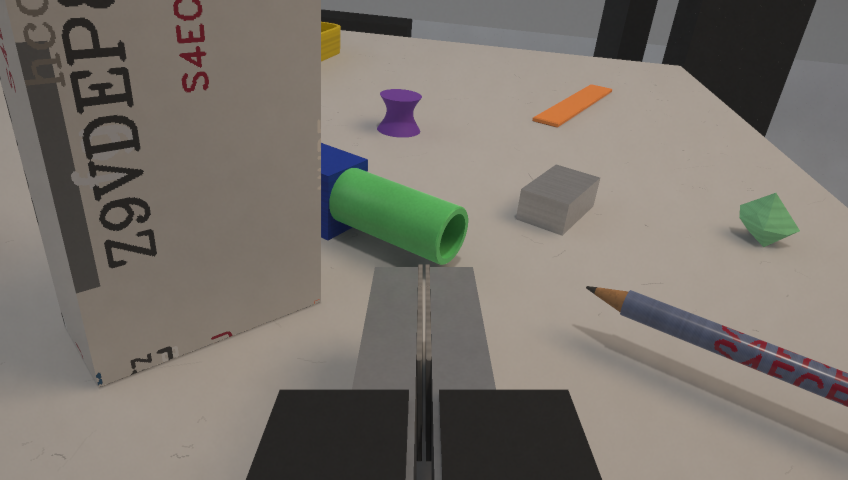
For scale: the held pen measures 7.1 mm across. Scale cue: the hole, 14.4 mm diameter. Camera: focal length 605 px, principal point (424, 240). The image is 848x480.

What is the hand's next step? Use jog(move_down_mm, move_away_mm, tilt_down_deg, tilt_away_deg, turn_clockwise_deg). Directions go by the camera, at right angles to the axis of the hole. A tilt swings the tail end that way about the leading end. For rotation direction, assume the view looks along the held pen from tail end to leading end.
jog(0.6, 1.2, 0, 0, 0)

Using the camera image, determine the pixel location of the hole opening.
(452, 236)

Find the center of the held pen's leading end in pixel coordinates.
(586, 287)

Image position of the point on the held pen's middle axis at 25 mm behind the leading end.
(681, 324)

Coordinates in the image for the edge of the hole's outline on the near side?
(443, 232)

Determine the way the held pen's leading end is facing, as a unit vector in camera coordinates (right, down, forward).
[-0.82, -0.34, 0.46]

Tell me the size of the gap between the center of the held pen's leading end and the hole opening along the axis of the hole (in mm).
43

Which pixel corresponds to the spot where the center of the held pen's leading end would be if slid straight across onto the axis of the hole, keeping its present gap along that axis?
(586, 289)

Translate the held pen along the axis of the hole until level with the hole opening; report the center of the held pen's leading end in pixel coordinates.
(452, 233)
